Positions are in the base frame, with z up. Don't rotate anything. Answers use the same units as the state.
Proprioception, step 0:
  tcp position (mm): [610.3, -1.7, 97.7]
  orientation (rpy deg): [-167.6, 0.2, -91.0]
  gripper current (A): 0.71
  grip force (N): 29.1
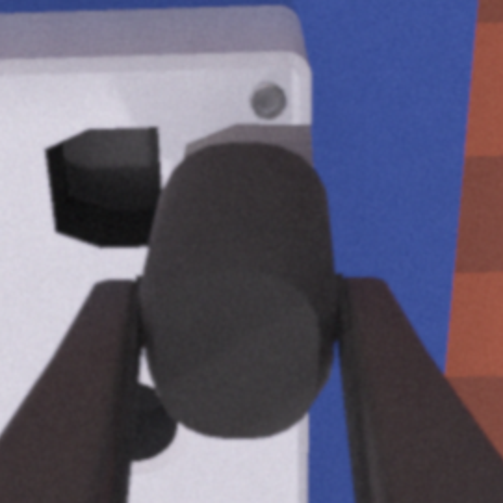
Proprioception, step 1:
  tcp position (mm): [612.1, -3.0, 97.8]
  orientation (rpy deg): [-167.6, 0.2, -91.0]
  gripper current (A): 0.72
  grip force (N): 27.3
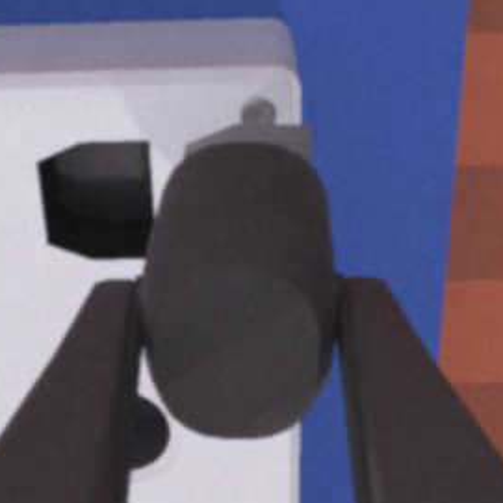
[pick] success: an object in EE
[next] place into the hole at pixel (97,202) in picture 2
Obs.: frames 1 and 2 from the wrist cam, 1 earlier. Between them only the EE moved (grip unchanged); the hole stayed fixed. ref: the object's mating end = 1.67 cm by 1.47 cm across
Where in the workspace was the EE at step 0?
[610.3, -1.7, 97.7]
